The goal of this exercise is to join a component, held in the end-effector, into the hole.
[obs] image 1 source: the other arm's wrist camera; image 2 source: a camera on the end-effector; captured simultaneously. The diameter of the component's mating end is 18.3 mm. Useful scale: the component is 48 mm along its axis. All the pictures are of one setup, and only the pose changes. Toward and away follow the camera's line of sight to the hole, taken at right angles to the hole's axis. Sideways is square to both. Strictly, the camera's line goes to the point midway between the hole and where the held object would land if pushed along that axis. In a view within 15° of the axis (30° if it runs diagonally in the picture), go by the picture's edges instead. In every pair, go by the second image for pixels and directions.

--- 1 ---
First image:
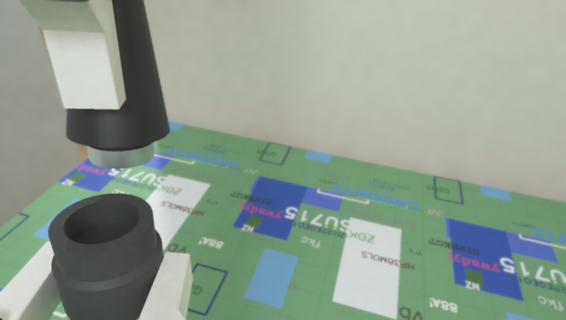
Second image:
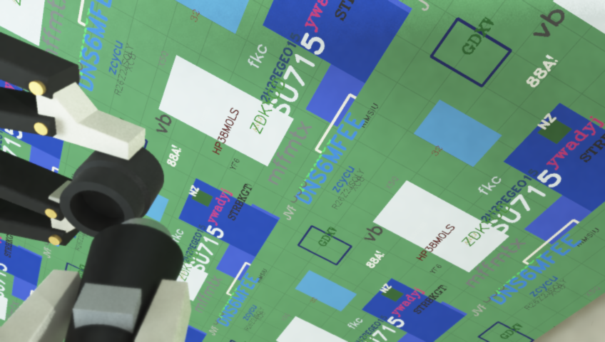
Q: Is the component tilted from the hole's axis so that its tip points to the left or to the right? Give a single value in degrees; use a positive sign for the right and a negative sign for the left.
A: -6

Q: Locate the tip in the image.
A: (144, 237)

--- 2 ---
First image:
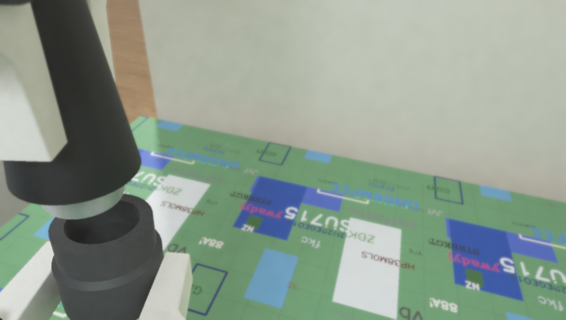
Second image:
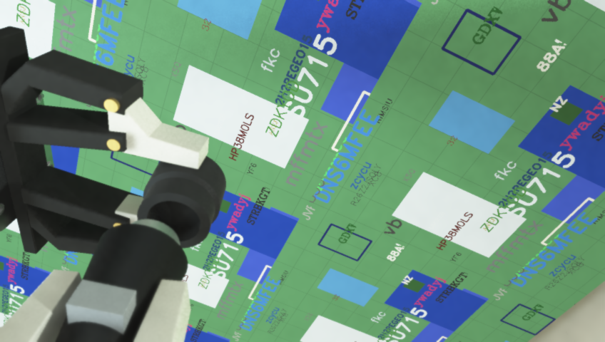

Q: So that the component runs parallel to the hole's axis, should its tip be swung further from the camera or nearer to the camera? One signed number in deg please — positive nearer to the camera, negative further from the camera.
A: -1

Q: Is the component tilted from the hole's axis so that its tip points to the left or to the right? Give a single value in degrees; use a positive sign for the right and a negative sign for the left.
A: 3

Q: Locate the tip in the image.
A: (153, 239)

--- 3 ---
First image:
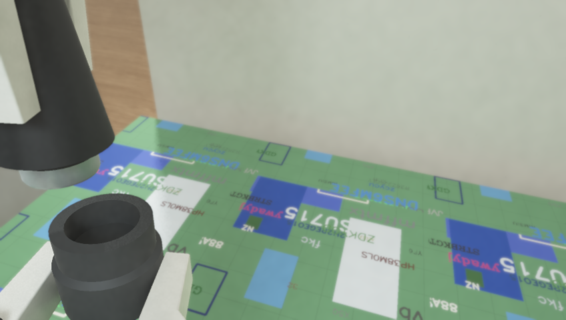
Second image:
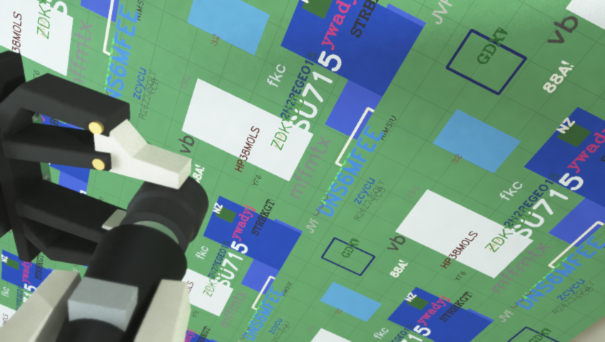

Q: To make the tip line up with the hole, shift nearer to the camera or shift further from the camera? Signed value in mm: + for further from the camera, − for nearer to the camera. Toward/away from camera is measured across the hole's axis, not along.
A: 11.5

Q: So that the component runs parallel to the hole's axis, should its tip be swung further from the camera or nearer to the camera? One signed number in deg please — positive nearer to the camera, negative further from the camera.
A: 2

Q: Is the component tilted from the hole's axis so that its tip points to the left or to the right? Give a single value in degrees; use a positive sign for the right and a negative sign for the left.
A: 0

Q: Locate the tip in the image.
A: (152, 241)

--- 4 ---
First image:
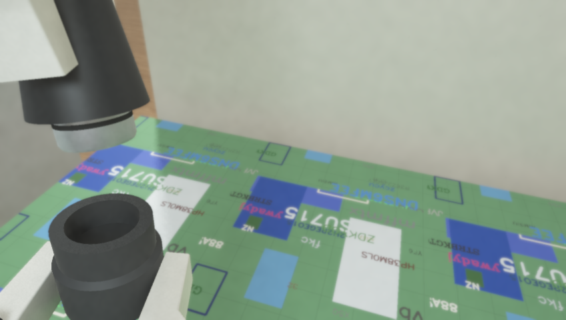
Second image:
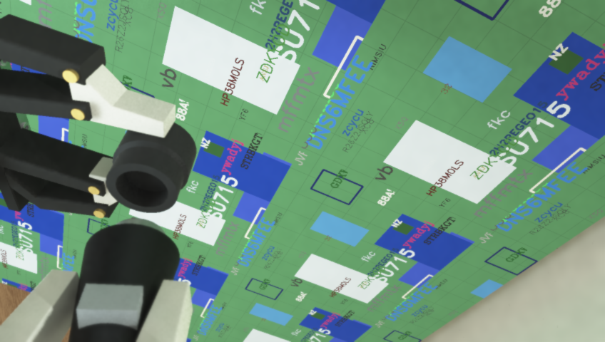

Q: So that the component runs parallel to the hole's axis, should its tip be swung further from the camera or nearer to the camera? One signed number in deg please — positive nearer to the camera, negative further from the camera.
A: 11

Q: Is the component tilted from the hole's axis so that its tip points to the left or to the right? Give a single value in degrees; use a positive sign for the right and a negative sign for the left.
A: -4

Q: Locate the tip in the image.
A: (138, 238)

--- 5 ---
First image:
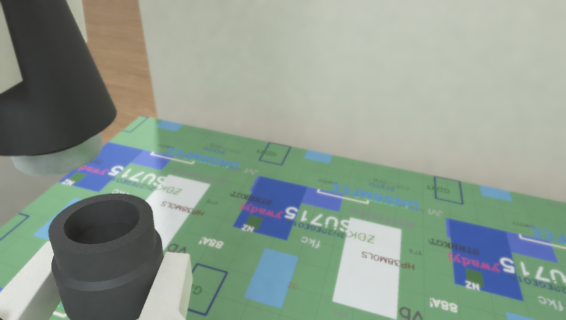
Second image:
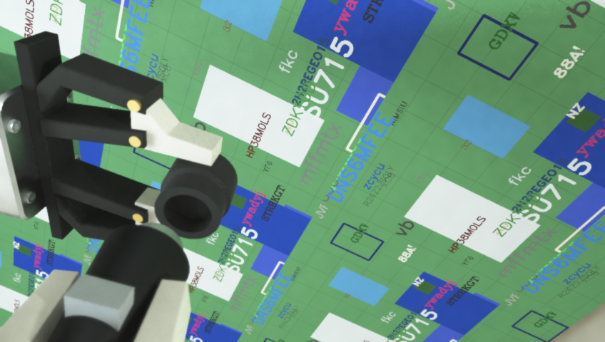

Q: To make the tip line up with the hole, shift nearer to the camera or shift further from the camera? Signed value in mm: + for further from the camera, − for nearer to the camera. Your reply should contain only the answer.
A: 3.1

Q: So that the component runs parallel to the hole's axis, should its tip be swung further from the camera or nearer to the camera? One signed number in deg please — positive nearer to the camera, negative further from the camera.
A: 3

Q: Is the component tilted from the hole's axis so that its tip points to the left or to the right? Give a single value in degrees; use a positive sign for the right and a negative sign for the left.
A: 5

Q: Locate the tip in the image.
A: (157, 243)
